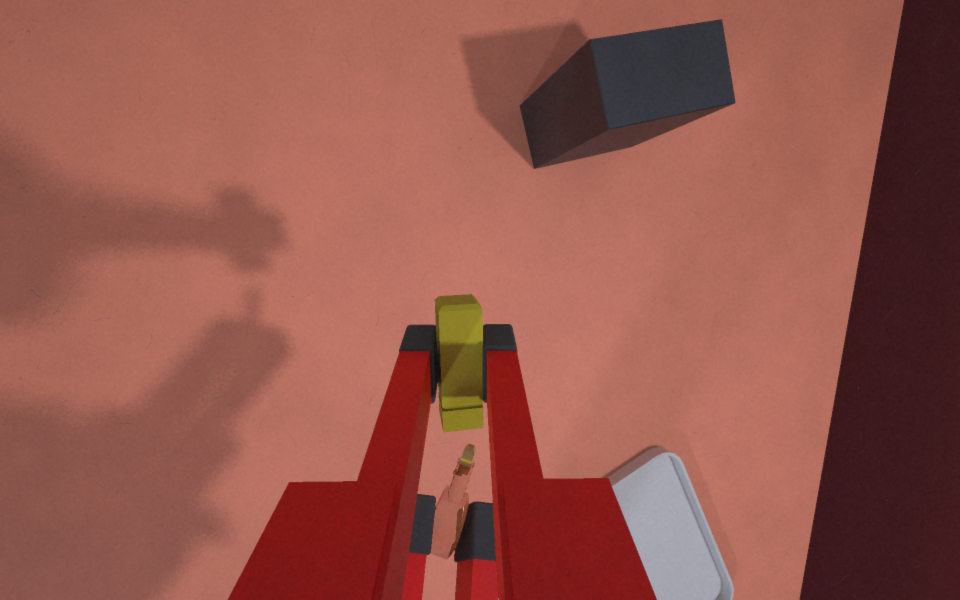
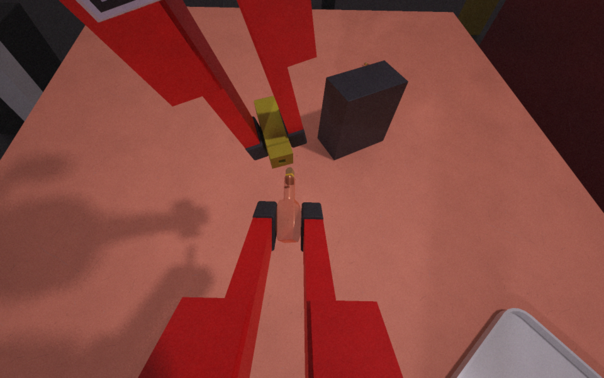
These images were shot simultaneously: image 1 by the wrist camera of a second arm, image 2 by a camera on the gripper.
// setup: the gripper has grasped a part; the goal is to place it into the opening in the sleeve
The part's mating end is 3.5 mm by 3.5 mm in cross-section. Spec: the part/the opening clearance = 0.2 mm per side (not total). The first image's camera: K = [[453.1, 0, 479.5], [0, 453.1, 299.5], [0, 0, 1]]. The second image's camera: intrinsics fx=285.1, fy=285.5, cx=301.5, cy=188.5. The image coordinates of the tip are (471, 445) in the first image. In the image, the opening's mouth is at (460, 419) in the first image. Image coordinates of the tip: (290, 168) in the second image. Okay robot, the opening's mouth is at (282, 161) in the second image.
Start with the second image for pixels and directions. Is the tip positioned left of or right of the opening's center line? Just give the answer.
Right

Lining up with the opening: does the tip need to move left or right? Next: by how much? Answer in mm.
Left, 3 mm

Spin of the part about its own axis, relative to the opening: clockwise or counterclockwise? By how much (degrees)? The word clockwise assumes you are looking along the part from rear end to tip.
Unclear from this view: probably between 1° clockwise and 39° counterclockwise. I'd look again from closer, or from another side.

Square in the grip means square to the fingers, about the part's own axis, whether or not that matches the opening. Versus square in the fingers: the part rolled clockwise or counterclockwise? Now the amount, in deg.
Hard to tell from this view: probably between 12° clockwise and 27° counterclockwise. A closer look or another angle would help.

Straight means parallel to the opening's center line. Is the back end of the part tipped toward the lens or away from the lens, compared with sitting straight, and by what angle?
Toward the lens, 3°

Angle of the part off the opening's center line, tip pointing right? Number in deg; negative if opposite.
17

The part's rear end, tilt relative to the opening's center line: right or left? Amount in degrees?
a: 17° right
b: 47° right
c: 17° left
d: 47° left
c

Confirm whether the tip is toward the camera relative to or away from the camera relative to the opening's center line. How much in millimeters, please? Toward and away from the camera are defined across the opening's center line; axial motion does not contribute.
Toward, 4 mm
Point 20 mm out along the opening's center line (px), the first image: (462, 472)
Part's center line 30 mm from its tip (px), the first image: (446, 525)
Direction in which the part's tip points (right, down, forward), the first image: [0.28, -0.94, -0.21]
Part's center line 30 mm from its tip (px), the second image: (288, 223)
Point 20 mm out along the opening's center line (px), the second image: (292, 194)
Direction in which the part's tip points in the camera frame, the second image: [0.01, -0.93, 0.36]
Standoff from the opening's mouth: 7 mm
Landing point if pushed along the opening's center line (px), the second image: (286, 156)
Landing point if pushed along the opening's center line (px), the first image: (470, 426)

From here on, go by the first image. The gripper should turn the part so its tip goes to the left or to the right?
So the tip goes to the left.

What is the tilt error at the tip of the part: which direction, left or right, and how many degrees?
Right, 17°
